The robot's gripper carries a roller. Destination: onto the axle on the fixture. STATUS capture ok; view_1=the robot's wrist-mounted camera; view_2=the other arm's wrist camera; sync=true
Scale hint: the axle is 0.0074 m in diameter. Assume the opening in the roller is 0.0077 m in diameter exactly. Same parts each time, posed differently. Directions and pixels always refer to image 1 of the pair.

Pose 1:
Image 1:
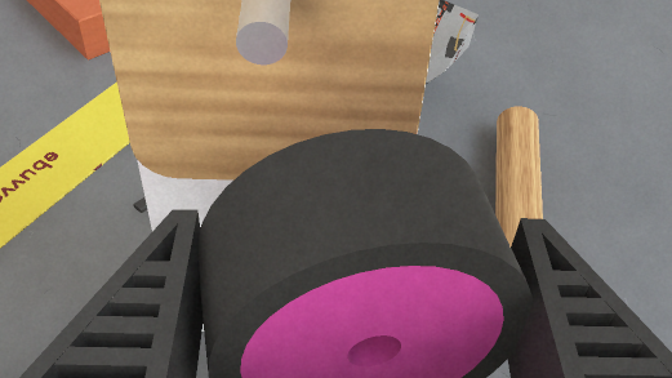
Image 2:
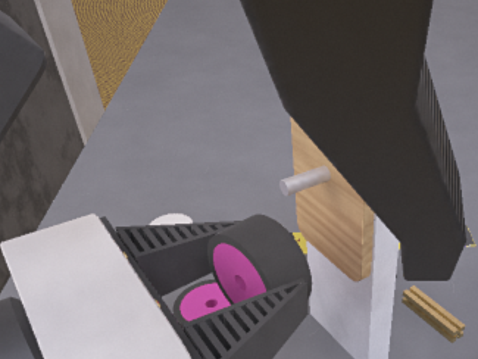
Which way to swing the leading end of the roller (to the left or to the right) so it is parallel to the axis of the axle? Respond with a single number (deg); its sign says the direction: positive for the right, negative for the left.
11
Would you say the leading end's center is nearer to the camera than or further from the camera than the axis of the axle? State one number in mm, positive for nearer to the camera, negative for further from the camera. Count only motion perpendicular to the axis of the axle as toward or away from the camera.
-26.5
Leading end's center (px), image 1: [342, 236]
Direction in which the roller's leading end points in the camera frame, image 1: [-0.20, -0.72, 0.67]

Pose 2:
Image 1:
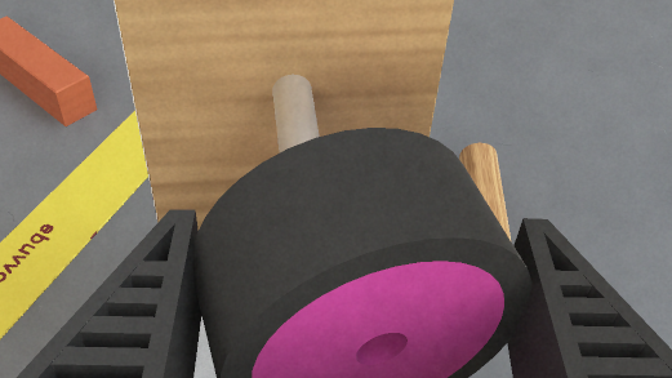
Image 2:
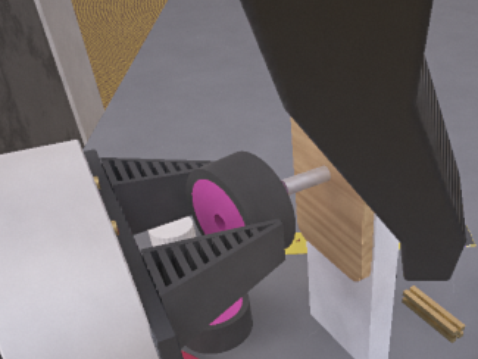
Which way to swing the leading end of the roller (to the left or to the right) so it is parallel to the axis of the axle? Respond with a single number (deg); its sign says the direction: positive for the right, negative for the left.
11
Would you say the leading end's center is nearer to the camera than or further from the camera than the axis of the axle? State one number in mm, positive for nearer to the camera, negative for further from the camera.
-0.8
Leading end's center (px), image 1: [334, 236]
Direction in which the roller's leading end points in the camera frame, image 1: [-0.30, -0.70, 0.64]
